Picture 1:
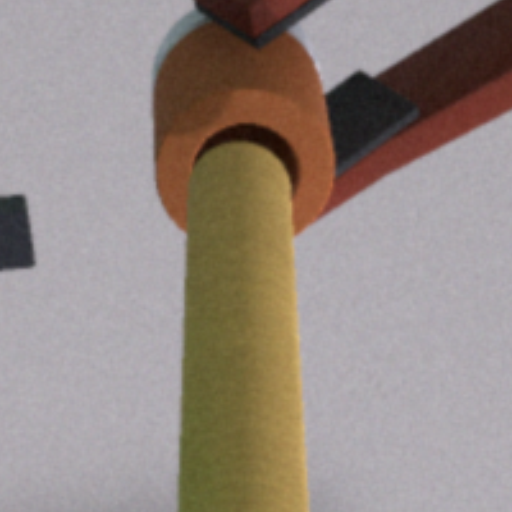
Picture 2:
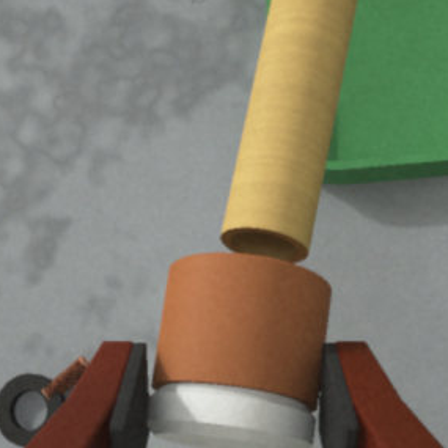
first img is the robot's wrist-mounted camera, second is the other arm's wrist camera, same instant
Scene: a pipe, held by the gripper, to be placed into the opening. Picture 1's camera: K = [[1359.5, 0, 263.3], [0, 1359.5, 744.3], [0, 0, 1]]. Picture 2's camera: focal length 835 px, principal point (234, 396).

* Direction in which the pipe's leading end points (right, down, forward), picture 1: [-0.02, -0.78, 0.63]
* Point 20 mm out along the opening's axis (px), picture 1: (252, 250)
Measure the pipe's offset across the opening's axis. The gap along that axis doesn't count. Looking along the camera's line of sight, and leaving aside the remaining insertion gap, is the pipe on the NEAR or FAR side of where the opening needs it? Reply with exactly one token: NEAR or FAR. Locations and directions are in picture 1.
NEAR
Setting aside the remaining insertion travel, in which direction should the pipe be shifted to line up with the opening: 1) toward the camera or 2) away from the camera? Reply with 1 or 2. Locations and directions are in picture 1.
2
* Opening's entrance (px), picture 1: (245, 175)
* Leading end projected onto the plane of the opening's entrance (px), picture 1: (236, 167)
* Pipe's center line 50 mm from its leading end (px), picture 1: (241, 389)
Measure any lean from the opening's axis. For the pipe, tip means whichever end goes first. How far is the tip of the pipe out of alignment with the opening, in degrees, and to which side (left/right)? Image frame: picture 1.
2 degrees, right
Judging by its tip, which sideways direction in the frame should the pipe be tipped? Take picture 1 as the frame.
Left
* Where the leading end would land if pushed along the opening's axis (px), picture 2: (259, 283)
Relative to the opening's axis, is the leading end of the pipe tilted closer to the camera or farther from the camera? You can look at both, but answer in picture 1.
Farther
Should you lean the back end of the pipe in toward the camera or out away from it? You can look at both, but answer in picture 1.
away
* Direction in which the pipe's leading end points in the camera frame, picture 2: [-0.20, 0.96, -0.18]
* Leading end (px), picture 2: (264, 246)
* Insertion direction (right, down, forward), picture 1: [-0.06, -0.81, 0.58]
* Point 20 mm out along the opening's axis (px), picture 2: (265, 173)
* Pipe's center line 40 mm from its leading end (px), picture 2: (304, 47)
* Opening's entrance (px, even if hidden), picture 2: (250, 280)
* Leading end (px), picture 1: (239, 191)
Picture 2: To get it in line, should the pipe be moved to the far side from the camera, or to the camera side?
To the camera side, 1.0 mm.
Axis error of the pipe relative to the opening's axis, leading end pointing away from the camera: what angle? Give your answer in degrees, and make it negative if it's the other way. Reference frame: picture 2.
-2
